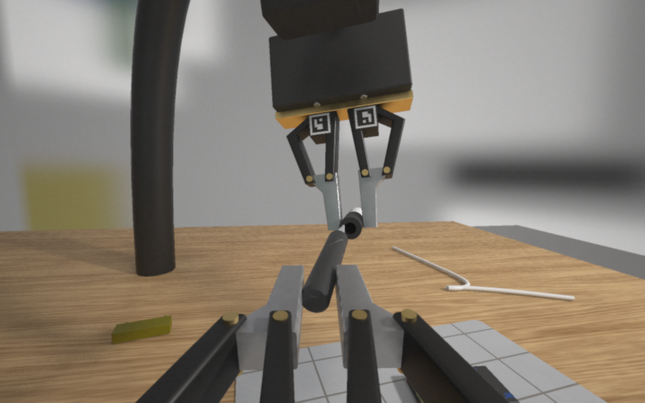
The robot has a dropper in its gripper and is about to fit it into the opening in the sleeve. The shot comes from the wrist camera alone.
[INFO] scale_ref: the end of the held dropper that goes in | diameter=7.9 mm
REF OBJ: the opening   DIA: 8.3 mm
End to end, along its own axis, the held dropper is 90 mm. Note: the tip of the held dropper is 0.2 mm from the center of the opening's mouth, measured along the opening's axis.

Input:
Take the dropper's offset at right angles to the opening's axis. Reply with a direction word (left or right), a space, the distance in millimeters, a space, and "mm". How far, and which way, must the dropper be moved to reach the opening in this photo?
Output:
right 4.6 mm

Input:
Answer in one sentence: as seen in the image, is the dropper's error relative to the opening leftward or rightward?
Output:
Its error is leftward.

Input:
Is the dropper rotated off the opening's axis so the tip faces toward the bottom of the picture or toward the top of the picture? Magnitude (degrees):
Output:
7 deg up

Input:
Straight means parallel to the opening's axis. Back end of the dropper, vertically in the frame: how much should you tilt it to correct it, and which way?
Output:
7°, up

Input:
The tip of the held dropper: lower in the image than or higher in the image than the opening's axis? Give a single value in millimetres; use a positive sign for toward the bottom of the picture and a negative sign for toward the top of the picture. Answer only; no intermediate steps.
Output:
-1.6

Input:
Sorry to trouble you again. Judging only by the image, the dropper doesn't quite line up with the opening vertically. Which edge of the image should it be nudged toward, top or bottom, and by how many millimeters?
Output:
Bottom, 1.6 mm

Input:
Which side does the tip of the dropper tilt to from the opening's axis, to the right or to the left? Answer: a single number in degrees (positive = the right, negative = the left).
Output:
-1

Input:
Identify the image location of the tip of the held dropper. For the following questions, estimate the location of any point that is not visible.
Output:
[343, 225]

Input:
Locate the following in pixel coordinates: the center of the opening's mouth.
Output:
[350, 228]

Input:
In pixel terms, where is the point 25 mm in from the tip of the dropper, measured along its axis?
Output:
[338, 239]

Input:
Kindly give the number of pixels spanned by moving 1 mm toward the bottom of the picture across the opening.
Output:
1.4

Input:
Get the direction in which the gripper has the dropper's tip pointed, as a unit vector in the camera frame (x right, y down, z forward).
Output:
[0.19, -0.23, 0.95]

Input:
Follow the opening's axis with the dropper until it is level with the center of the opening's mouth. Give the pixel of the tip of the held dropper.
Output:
[343, 225]
